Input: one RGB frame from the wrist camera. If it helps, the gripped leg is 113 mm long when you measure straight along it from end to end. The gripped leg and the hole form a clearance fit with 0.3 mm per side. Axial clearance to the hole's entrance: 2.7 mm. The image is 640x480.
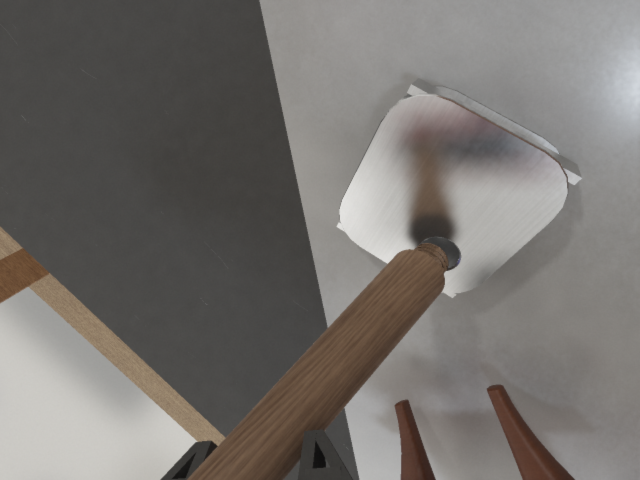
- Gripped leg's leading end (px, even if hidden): (430, 258)
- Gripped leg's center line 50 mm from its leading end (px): (368, 329)
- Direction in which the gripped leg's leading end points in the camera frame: [0.62, -0.43, 0.66]
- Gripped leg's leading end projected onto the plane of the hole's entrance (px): (431, 255)
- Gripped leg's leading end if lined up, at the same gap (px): (437, 258)
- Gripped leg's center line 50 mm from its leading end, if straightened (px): (401, 349)

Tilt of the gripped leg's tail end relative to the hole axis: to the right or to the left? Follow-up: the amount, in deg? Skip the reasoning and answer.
Left, 14°

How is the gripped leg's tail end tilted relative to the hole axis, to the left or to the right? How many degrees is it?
Left, 14°

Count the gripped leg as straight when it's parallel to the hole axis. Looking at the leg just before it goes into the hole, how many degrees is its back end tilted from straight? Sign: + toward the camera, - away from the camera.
+2°

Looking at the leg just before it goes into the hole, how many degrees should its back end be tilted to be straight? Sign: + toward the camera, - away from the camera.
-2°
